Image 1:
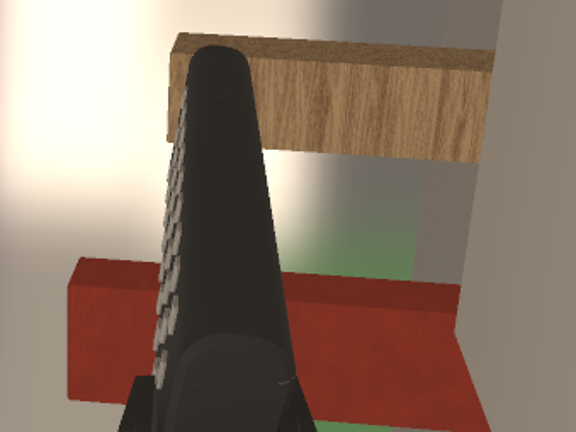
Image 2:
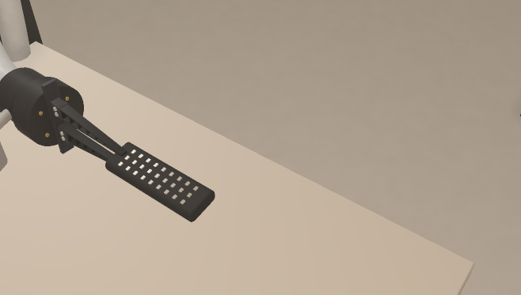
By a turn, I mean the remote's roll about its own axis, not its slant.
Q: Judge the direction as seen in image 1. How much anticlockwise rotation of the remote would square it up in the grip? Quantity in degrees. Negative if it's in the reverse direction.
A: 11.9
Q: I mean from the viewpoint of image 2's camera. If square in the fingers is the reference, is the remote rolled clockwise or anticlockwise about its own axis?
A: Anticlockwise
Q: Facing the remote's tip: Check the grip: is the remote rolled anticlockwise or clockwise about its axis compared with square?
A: Anticlockwise
